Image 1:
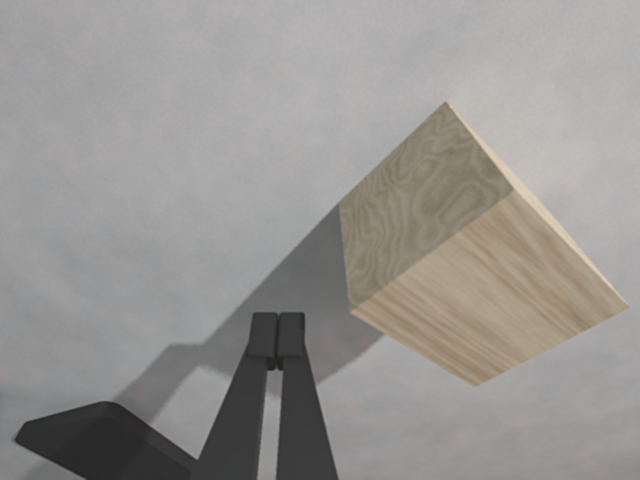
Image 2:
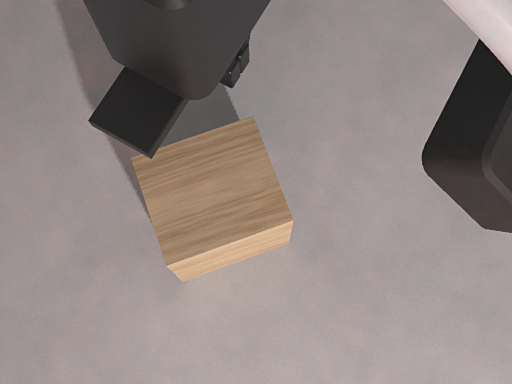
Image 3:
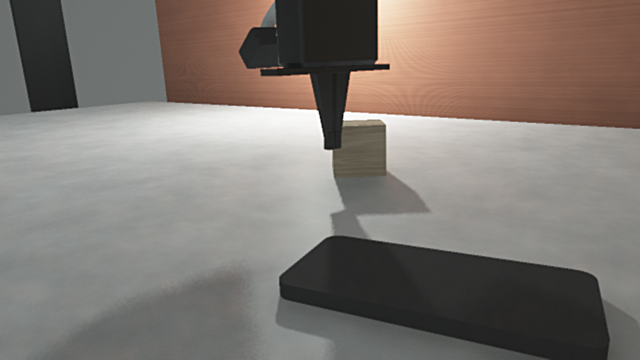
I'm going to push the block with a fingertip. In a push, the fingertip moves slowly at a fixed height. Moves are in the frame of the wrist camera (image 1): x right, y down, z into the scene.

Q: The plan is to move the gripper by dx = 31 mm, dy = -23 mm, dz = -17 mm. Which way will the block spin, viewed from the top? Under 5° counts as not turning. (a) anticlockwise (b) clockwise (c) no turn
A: b
